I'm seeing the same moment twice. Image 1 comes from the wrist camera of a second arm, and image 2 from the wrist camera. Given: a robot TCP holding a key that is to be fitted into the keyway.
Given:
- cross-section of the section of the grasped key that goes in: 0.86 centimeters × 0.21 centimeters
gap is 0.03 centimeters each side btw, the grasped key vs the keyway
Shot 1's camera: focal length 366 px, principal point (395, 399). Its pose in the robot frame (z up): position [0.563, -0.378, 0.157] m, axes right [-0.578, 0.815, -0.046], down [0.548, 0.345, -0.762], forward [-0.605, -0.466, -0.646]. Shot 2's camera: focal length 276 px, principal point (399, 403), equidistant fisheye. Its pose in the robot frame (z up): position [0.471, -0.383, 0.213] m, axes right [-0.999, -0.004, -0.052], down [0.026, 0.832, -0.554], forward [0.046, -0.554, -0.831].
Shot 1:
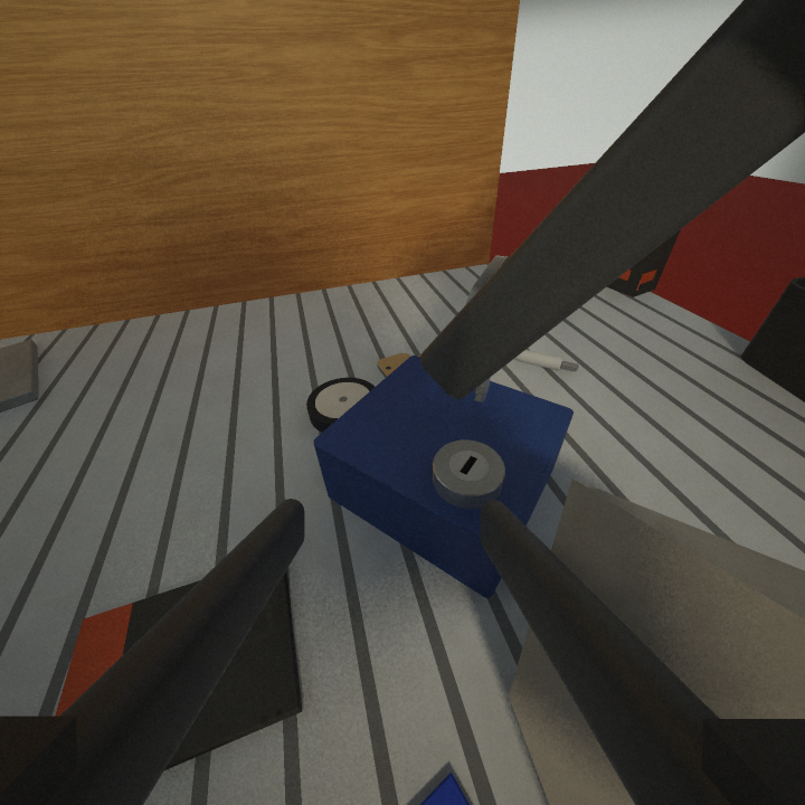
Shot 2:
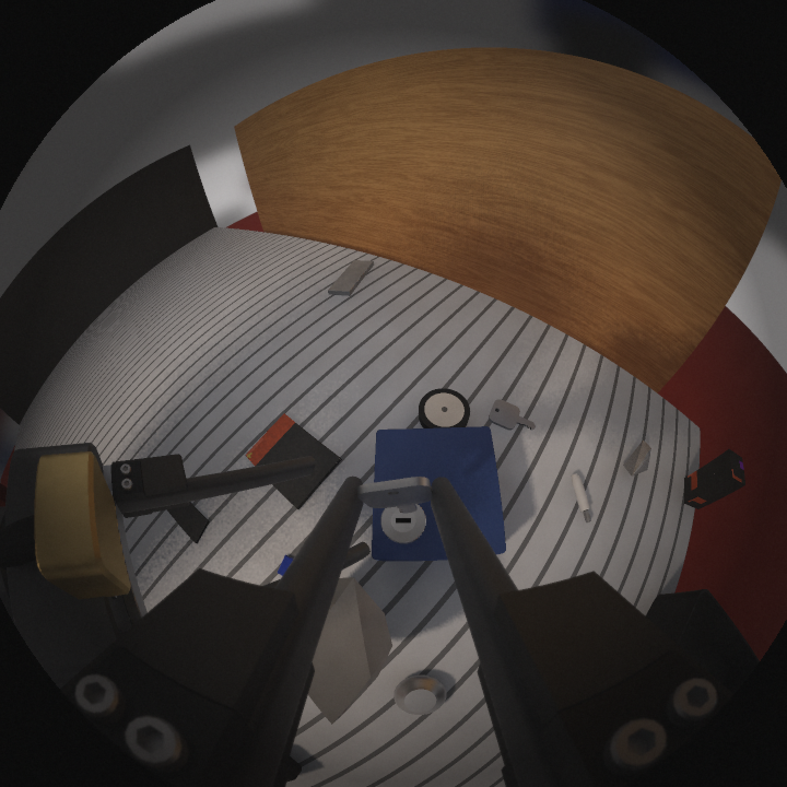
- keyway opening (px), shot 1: (468, 465)
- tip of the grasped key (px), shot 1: (481, 399)
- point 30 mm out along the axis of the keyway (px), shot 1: (476, 405)
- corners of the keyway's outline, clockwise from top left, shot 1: (470, 455), (477, 458), (466, 475), (459, 471)
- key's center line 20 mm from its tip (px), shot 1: (484, 352)
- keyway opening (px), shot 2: (403, 520)
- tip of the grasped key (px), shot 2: (408, 510)
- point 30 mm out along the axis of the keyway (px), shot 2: (401, 510)
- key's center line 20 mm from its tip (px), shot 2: (402, 501)
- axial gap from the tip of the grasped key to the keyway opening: 30 mm
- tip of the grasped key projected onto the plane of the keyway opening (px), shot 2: (409, 520)
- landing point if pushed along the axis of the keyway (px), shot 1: (473, 458)

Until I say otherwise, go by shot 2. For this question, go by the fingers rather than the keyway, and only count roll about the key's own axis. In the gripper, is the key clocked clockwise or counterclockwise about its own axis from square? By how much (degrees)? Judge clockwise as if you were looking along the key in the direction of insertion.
6° counterclockwise

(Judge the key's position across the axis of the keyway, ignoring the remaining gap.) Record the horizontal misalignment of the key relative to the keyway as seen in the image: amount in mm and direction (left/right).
4 mm right

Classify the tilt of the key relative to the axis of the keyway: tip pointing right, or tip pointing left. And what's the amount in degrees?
7° right

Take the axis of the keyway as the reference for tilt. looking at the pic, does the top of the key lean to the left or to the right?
left

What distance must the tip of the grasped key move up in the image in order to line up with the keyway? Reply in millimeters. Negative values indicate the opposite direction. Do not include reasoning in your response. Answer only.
0

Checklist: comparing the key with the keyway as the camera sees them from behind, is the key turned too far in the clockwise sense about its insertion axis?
No

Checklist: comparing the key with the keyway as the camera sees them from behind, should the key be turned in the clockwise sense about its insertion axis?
Yes

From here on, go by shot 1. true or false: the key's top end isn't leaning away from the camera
true

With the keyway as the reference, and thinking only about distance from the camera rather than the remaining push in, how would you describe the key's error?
Further from the camera than the target
